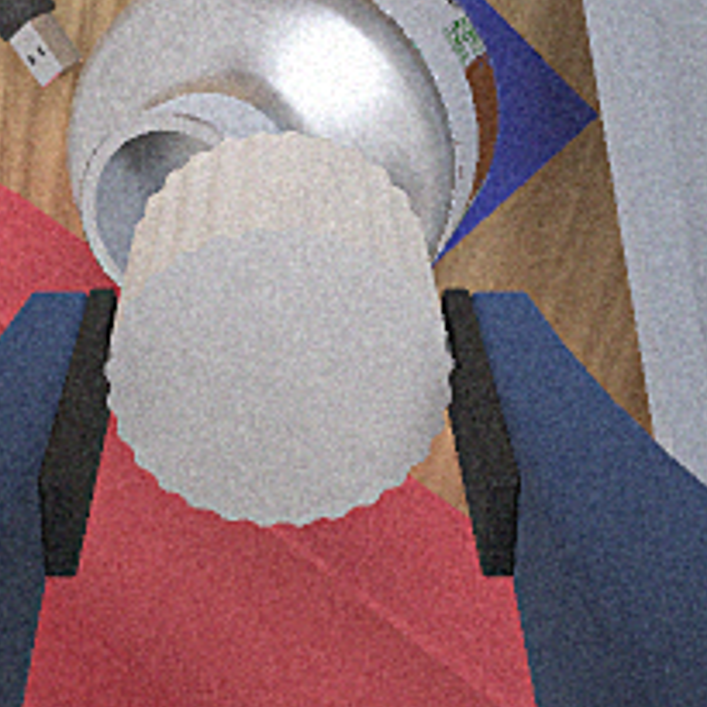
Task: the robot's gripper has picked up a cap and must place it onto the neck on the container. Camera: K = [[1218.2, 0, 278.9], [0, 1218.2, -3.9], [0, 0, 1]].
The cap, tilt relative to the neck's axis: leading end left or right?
Left
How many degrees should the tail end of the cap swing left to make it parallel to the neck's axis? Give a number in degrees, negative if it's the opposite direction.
+18.4
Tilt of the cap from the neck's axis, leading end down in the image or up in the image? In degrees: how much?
11.5° up
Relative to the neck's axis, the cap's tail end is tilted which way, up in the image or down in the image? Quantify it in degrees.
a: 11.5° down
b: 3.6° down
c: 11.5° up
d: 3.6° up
a
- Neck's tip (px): (170, 213)
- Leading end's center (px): (279, 267)
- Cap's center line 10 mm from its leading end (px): (279, 324)
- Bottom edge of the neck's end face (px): (171, 309)
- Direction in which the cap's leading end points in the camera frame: [0.00, -0.30, 0.95]
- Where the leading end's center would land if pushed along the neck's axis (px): (322, 225)
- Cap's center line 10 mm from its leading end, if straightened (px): (243, 301)
